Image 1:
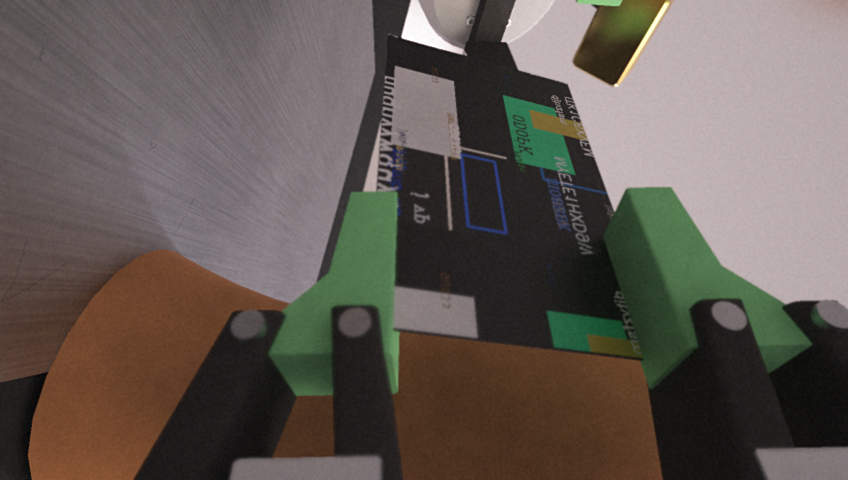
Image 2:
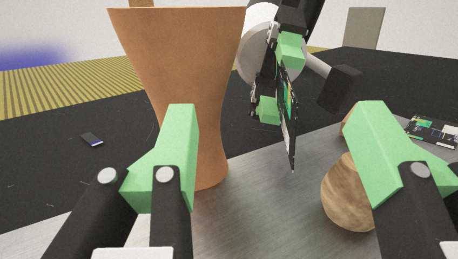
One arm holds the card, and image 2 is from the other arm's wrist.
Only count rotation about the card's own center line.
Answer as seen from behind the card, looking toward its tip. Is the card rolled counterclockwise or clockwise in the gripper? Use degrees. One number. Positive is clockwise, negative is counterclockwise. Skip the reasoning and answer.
+17
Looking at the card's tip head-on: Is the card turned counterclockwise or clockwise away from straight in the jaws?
counterclockwise
